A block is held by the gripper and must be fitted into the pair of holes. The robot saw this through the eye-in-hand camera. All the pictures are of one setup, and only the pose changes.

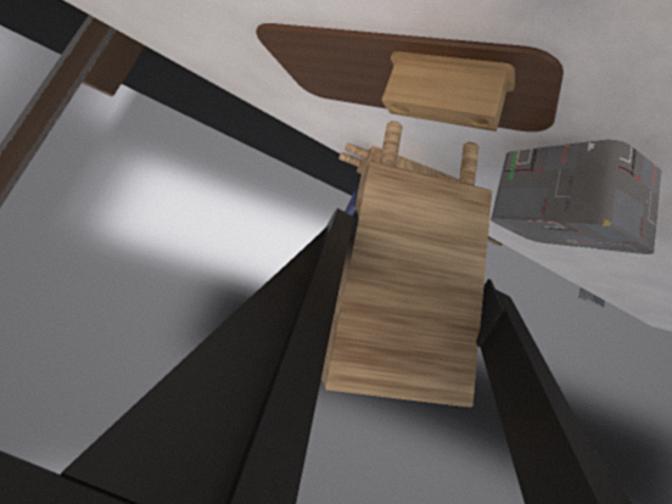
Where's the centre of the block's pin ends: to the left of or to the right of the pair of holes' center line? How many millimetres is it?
right, 0.5 mm
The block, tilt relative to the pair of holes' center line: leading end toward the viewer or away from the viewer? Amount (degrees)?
toward, 1°
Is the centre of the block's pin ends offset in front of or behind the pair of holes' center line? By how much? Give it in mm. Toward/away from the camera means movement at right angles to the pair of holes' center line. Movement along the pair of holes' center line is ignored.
behind, 2.5 mm

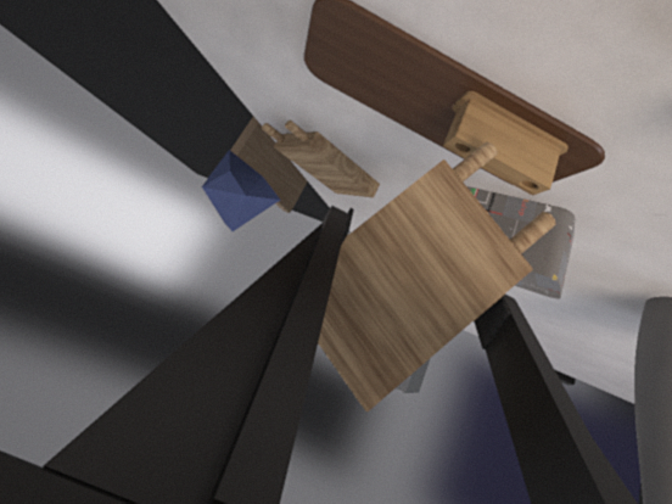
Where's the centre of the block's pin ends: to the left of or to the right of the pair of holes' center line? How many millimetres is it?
right, 8.5 mm
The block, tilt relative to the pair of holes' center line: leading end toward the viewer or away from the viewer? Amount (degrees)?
toward, 7°
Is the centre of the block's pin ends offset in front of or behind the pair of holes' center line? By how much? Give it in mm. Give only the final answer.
in front, 9.8 mm

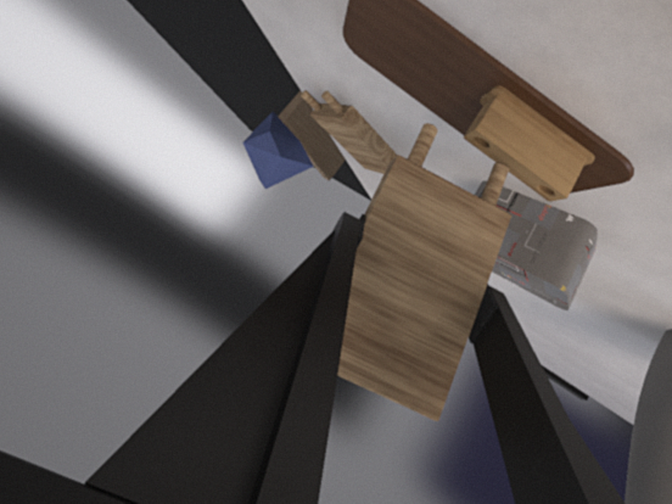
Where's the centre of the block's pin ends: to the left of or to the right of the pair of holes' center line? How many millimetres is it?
left, 15.7 mm
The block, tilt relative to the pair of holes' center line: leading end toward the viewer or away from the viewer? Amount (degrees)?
toward, 2°
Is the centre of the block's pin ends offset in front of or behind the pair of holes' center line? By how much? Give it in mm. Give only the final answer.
in front, 5.2 mm
